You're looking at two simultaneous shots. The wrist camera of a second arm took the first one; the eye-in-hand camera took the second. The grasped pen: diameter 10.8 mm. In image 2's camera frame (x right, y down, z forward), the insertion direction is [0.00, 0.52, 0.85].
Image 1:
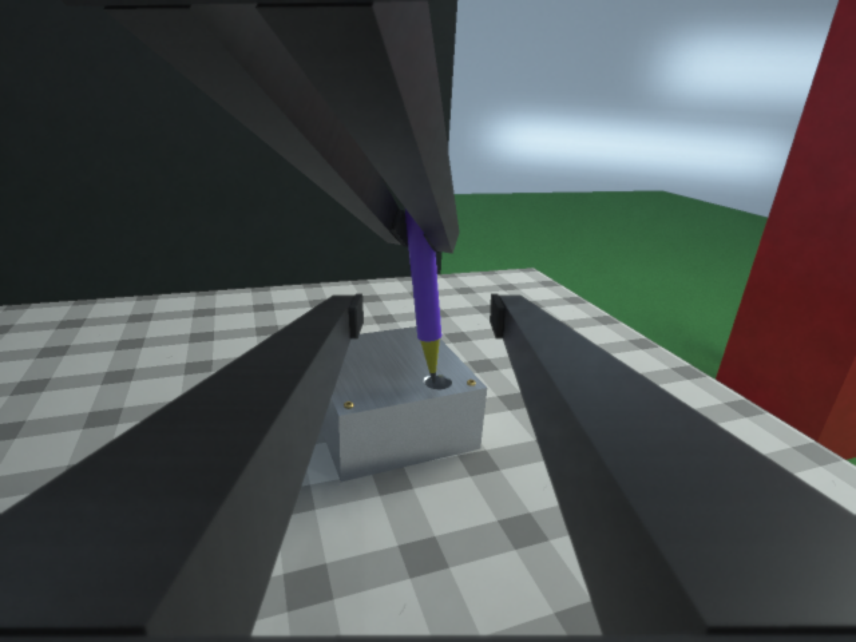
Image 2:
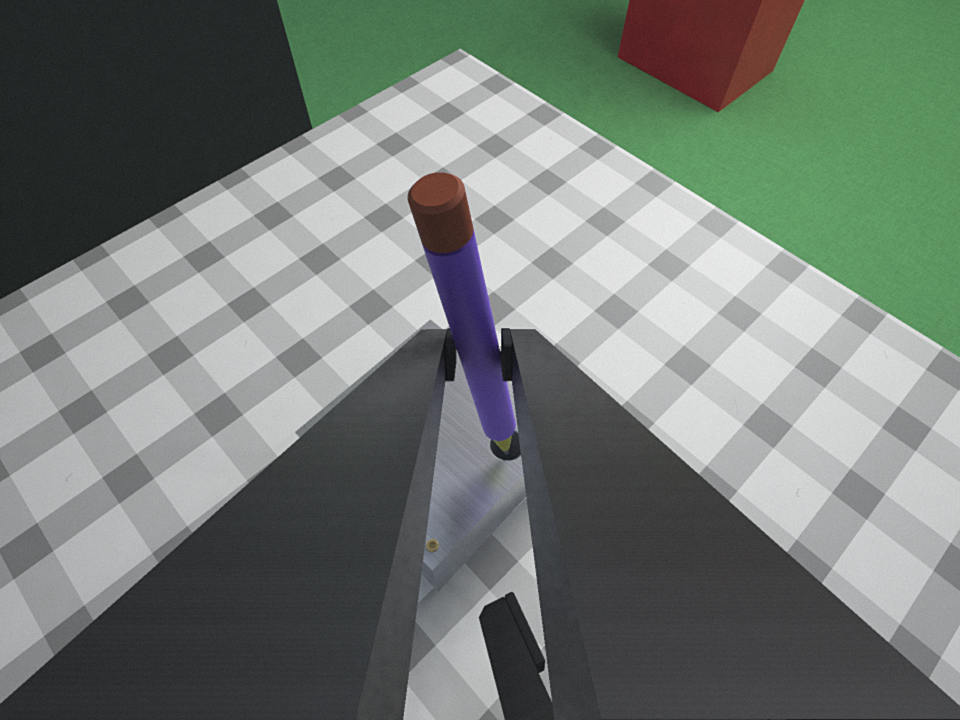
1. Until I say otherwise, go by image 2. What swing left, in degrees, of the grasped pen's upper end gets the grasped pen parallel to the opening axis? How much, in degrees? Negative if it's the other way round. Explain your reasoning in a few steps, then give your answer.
Leading end at (506, 453)
50 mm back along its center line: (487, 384)
If it were straight, that would be at (513, 384)
The difference has a component of 25.7 px left
At about 3.53 px/mm, that's 25.7 / 3.53 = 7.3 mm
Its upper end leans asin(7.3 / 50) = 8° that way, so its leading end points right
=> -8
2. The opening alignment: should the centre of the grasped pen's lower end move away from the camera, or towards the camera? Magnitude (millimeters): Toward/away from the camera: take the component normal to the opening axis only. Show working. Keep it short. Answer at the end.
Image 2: leading end at (506, 453), opening at (507, 444)
Image 1: leading end at (433, 382), opening at (437, 381)
Let g be the gap along the axis, d the offset away from image 2's camera, and s the offset to the right in image 2
s ≈ 0.2 mm
In image 2 it looks -3.2 mm out along the axis: 0.4 g + 0.92 d = -3.2
In image 1 it looks -0.5 mm out along the axis: 0.86 g + 0.46 d - 0.24 s = -0.5
Solving: g = 1.7 mm, d = -4.2 mm
=> 4.2 mm away
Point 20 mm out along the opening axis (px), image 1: (440, 343)
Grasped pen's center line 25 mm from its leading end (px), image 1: (429, 331)
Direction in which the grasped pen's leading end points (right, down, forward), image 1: [0.08, 0.93, 0.35]
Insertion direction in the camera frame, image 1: [-0.05, 0.91, 0.41]
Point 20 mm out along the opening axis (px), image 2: (509, 419)
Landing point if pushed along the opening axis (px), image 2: (506, 455)
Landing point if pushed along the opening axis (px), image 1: (433, 386)
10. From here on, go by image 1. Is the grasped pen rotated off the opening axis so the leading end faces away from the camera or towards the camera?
Towards
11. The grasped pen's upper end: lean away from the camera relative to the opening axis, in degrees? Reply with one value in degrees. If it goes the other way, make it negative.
3
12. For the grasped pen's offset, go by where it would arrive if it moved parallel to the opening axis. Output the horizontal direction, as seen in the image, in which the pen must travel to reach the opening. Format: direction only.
right
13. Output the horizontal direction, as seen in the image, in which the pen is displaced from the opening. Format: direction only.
left
